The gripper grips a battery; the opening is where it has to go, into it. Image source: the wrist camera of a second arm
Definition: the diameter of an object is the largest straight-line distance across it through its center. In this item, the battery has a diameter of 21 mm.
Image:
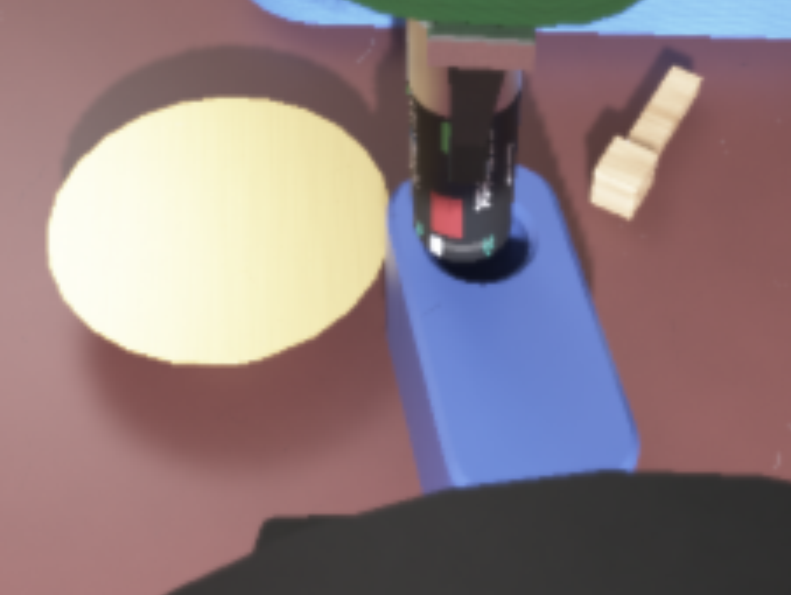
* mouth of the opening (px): (480, 236)
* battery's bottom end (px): (462, 220)
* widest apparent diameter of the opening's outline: 100 px
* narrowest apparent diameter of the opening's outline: 79 px
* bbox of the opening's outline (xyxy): [430, 197, 529, 276]
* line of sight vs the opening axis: 38°
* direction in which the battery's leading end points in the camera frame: [-0.05, 0.60, 0.80]
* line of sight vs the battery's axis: 34°
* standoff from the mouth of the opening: 0.69 cm
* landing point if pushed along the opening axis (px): (461, 240)

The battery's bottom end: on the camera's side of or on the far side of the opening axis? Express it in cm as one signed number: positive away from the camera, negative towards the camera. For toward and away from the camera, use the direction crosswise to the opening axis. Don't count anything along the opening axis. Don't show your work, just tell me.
-0.14
